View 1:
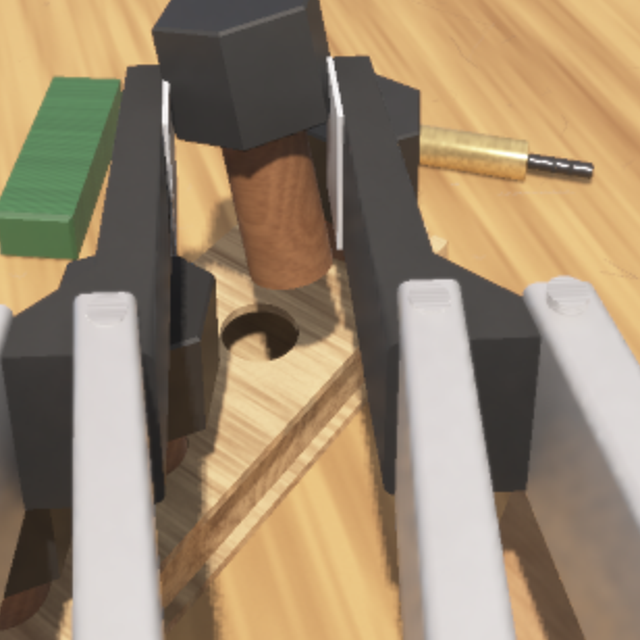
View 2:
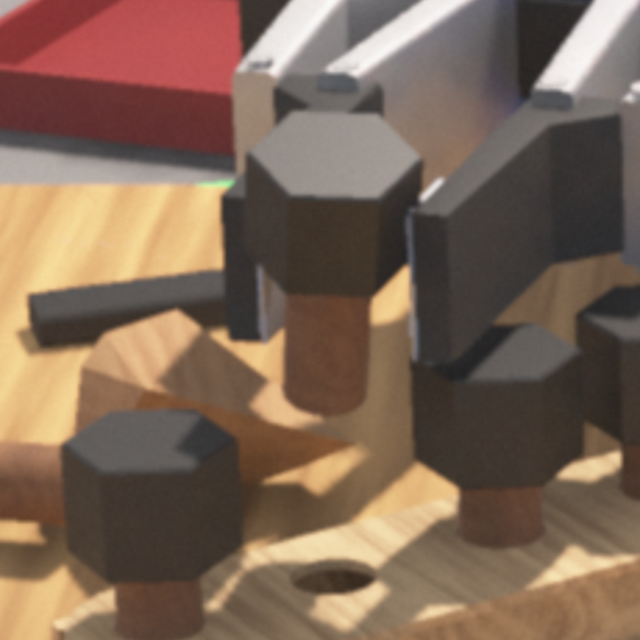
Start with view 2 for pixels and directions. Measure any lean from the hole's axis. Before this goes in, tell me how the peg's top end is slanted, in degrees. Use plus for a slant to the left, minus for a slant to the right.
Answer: -4°
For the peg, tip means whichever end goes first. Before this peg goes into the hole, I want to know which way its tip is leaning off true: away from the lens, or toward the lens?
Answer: Away from the lens
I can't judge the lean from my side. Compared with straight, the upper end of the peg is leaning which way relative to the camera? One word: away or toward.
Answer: toward
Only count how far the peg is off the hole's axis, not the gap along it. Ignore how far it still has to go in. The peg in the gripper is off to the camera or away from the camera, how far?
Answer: Away from the camera, 13 mm.
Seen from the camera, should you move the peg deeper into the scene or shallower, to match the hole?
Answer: Shallower
